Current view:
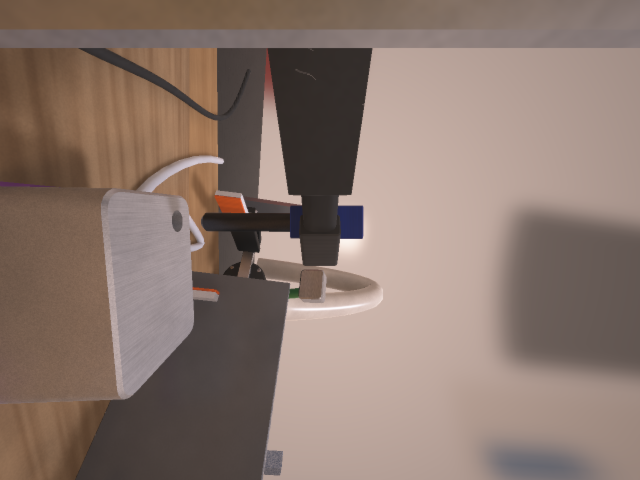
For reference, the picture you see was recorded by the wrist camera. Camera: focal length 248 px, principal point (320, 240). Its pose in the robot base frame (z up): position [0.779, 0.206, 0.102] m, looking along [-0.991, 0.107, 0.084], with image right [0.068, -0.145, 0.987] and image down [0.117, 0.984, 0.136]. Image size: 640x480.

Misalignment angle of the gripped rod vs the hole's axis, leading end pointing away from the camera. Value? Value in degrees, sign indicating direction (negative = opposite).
6
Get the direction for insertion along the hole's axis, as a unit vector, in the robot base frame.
[0.00, 0.13, -0.99]
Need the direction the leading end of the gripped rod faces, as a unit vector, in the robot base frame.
[-0.10, 0.14, -0.98]
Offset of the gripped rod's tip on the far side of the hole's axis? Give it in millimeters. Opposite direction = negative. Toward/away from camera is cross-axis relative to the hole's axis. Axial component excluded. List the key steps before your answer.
Leading end at (203, 221), hole at (177, 221)
Gap along the axis ≈ 11.5 mm
Pushed straight in, it lands at (177, 221)
Its miss has a component of 0.4 px farther from the camera
Scale that way ≈ 1.11 px/mm
Offset = 0.4 / 1.11 = 0.4 mm
Answer: 0.4
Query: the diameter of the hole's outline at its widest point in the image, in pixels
22 px
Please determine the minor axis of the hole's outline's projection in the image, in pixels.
11 px
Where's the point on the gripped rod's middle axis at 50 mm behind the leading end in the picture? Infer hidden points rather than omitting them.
(313, 222)
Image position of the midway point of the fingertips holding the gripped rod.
(319, 230)
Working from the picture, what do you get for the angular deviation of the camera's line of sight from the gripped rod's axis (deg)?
63°
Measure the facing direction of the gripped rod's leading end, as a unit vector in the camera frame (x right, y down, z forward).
[-1.00, -0.01, 0.04]
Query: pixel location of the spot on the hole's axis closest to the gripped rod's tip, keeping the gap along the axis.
(203, 221)
